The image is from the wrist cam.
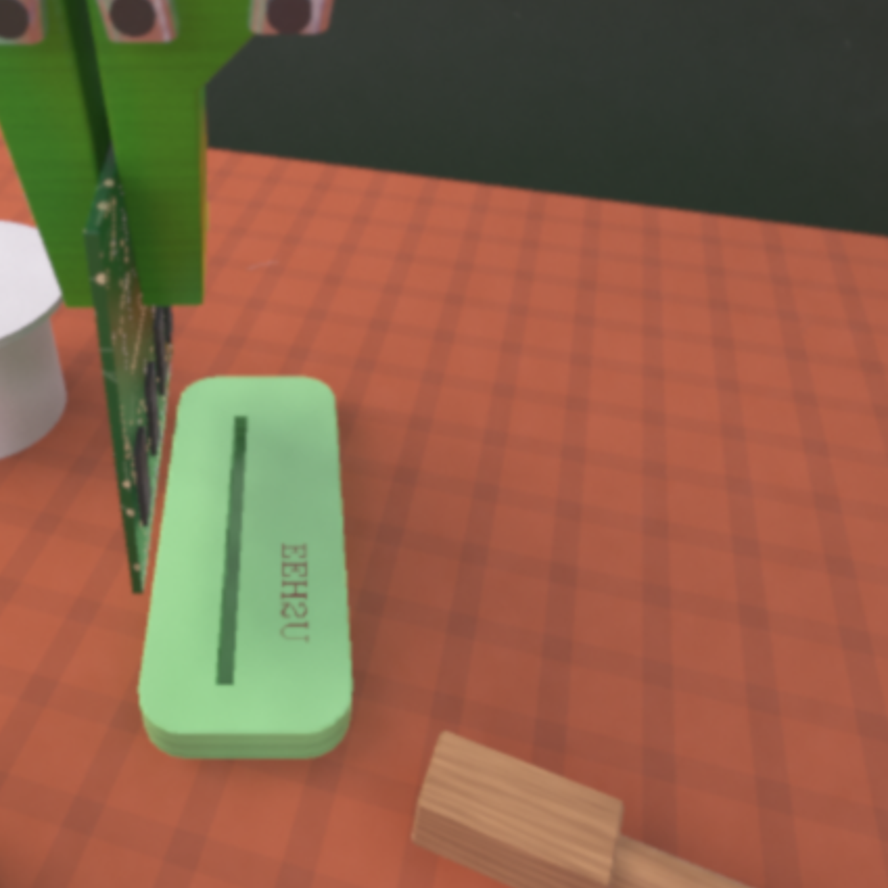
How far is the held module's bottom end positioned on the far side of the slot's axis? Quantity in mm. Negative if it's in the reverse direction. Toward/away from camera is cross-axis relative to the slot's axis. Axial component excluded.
8
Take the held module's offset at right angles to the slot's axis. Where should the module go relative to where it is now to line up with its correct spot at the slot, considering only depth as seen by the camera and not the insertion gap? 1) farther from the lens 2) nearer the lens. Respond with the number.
2
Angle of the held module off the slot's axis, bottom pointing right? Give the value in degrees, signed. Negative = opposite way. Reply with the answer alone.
-2
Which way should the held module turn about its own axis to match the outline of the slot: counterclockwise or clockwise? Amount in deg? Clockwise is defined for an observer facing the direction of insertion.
clockwise, 1 degree
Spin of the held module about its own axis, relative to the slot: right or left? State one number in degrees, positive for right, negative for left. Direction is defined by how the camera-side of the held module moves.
1
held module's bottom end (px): (155, 454)
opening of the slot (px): (233, 530)
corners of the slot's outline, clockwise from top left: (234, 415), (248, 415), (233, 685), (215, 685)
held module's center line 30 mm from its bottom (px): (142, 310)
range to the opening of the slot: 15.9 cm
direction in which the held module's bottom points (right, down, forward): [-0.02, 0.78, 0.62]
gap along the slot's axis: 12 mm
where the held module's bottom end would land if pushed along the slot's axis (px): (162, 502)
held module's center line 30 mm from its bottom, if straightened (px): (135, 311)
